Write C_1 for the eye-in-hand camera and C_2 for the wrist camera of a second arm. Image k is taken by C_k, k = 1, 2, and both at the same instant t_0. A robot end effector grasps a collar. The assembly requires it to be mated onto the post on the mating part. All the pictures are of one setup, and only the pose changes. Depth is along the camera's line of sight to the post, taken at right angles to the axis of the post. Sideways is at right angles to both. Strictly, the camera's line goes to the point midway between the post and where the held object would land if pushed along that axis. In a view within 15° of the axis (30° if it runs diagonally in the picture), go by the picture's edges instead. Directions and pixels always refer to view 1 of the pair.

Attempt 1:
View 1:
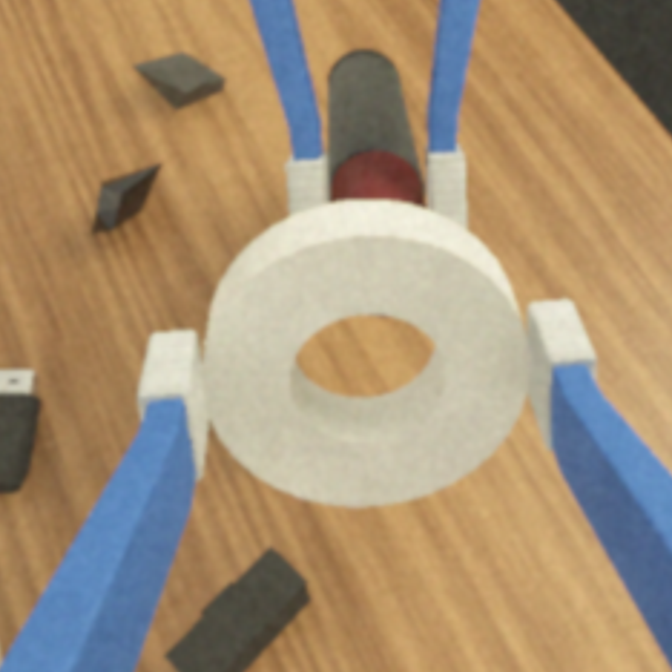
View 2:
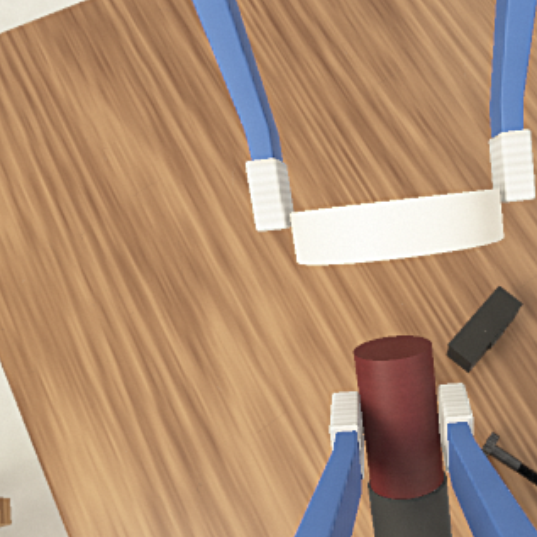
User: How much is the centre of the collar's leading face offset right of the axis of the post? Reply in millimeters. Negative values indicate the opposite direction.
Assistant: -5.1
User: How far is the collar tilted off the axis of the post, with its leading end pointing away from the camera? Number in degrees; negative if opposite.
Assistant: -4
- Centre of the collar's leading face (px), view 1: (363, 338)

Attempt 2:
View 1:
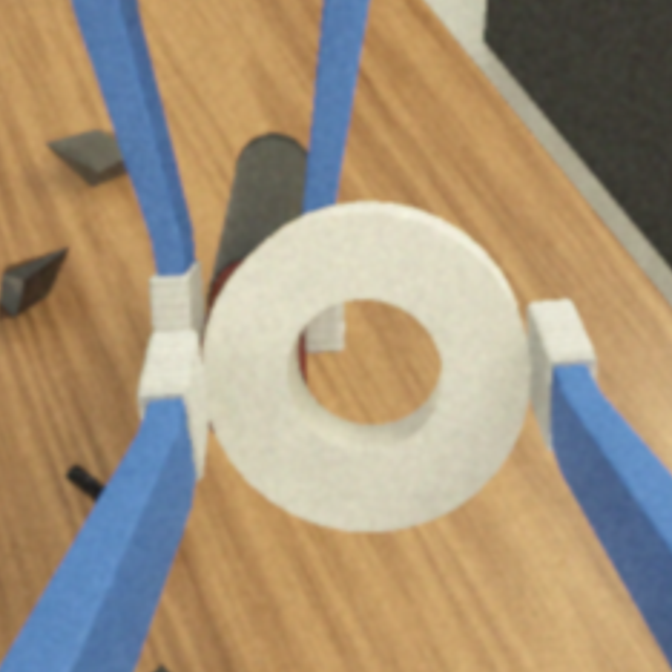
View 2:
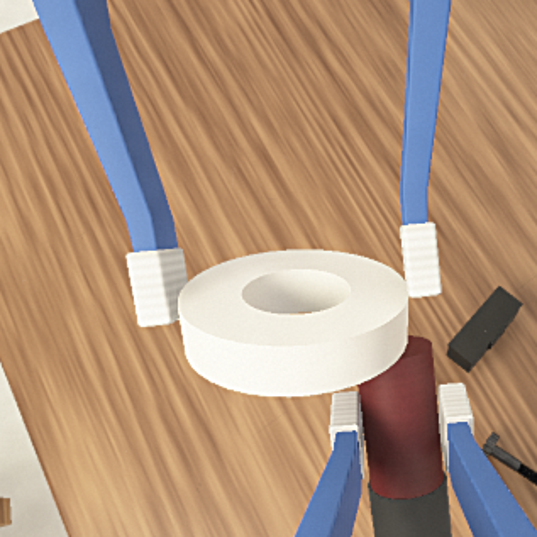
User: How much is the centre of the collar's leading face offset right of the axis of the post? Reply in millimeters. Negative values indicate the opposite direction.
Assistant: 22.8
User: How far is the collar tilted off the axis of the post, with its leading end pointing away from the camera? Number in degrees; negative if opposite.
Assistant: 12
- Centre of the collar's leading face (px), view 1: (370, 355)

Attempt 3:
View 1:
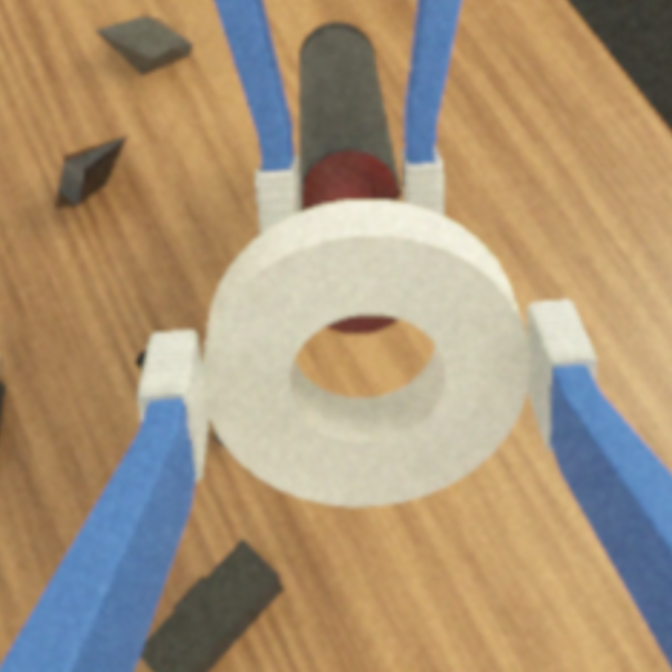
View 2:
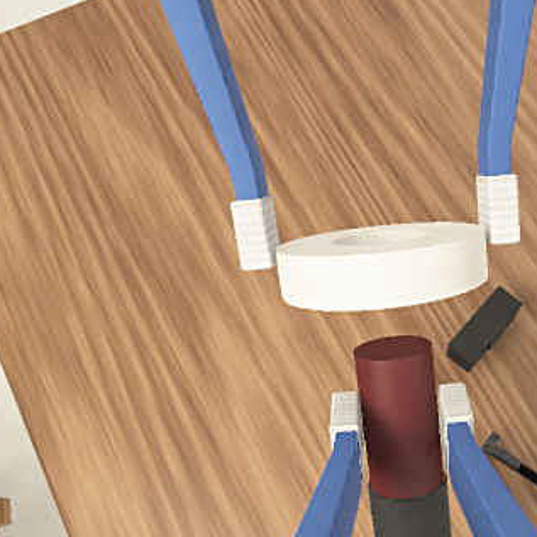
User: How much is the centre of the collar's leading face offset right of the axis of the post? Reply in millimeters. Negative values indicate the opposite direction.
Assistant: 0.0
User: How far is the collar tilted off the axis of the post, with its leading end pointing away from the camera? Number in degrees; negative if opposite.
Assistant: 0
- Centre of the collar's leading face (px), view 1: (363, 338)

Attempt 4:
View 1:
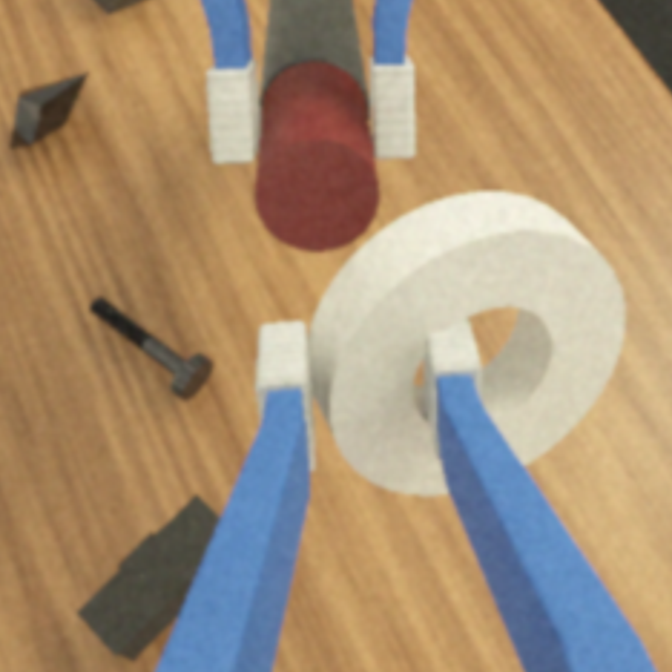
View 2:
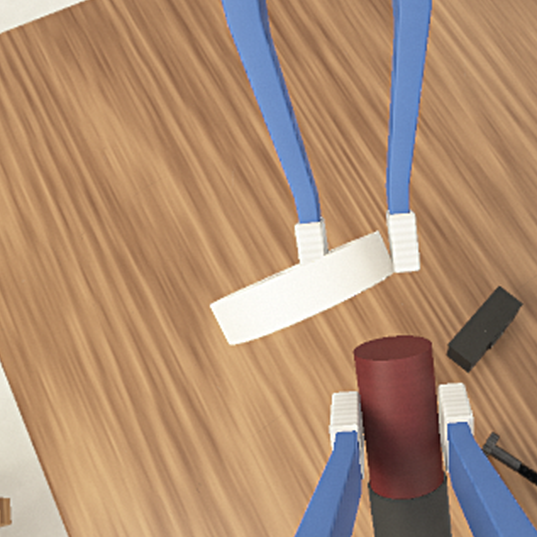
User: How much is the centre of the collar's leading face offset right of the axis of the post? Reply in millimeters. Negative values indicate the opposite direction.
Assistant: 20.8
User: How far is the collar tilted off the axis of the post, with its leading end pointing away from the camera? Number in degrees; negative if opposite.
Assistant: -7
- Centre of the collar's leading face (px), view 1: (452, 327)

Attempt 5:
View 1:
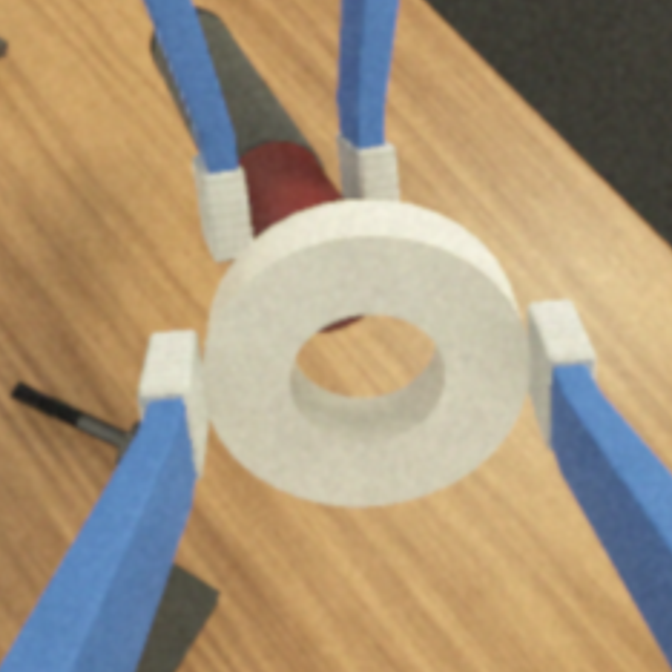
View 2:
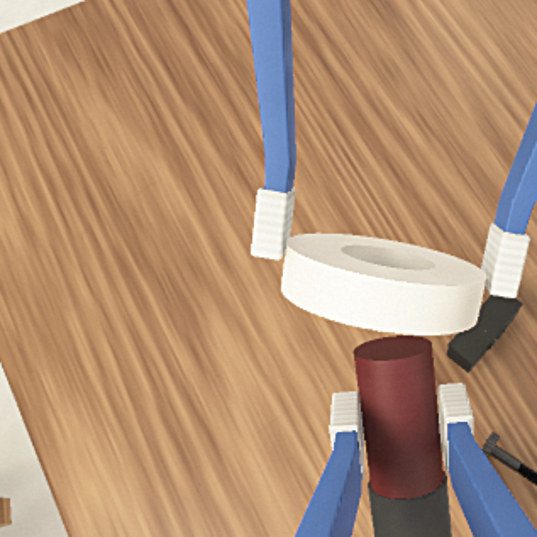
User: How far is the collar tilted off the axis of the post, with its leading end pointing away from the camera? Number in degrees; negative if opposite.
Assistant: 8
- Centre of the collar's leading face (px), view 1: (363, 338)
